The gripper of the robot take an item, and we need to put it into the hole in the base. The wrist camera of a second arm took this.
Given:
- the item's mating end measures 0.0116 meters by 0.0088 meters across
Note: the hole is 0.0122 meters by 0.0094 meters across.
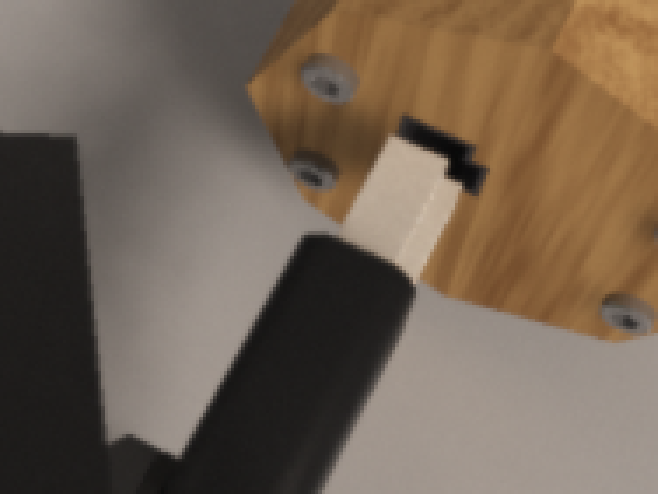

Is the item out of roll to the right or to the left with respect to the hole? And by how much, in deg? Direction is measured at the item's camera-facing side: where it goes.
Left, 1°
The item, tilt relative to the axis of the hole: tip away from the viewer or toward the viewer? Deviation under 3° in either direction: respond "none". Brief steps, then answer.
If it were straight, the item would be seen about 63° from end-on
It's seen about 58° from end-on
Its tail end leans 63 - 58 = 5° toward the viewer, so its tip points away from the viewer
Final answer: Away
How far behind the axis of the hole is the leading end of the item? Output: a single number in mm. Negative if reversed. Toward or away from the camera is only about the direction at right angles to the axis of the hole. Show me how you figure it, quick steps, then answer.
Tip at x=412, y=174, hole at x=430, y=158
Gap along the axis ≈ 5.7 mm
Pushed straight in, it lands at x=434, y=132
Its miss has a component of 25.0 px toward the viewer
Scale that way ≈ 4.42 px/mm
Offset = 25.0 / 4.42 = 5.7 mm
Final answer: -5.7
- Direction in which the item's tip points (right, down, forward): [0.46, -0.82, 0.34]
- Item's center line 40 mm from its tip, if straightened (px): x=246, y=492
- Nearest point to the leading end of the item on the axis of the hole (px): x=409, y=199
